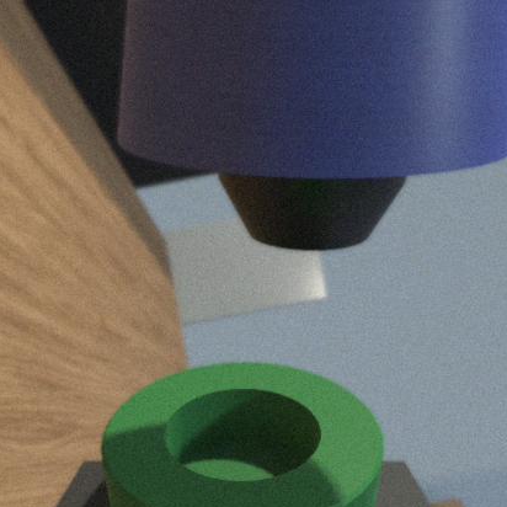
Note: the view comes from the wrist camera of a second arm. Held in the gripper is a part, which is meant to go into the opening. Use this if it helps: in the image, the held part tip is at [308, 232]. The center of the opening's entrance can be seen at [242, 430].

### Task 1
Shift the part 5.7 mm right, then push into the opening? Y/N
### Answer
No. That move goes the wrong way. Swing the part's back end 3° towards the camera, pivoting on its tip. Move the part 5.7 mm left. Then push it straight in.
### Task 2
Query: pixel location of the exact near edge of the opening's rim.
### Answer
[238, 480]
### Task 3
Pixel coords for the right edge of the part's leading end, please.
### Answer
[368, 232]
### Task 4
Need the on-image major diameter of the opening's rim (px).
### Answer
157 px
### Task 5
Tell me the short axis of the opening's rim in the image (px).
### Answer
92 px
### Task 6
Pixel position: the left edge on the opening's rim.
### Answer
[164, 429]
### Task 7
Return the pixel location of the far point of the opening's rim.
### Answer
[245, 388]
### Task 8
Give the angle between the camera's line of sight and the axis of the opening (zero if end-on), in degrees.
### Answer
54°
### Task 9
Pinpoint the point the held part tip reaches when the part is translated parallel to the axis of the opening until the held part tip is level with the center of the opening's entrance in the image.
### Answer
[298, 430]
